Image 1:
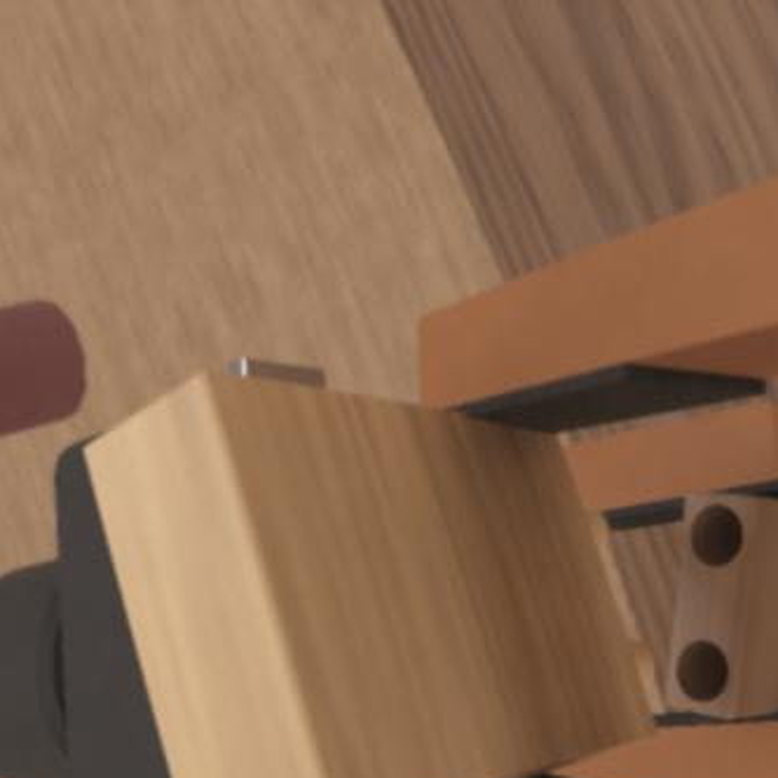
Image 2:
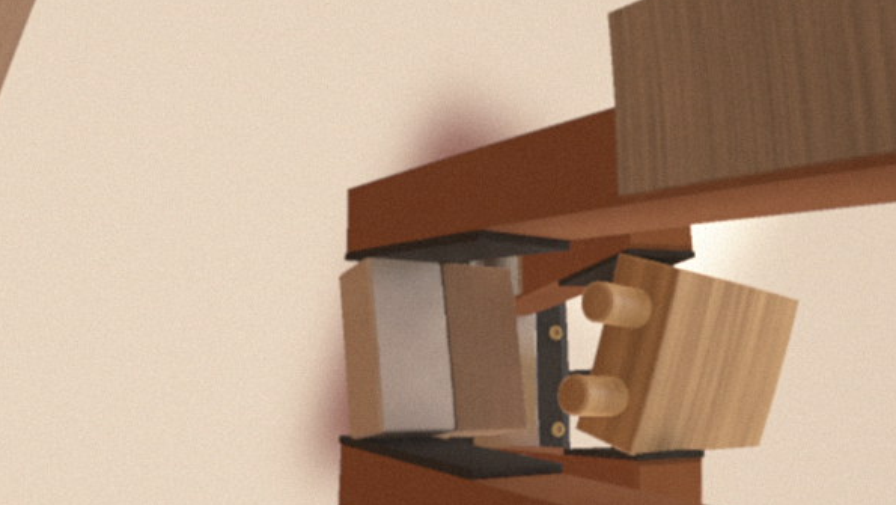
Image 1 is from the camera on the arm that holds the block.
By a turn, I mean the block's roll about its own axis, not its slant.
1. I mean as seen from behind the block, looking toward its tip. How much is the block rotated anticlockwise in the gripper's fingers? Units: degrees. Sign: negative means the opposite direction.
20.4

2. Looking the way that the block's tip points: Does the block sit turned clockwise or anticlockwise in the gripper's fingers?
anticlockwise
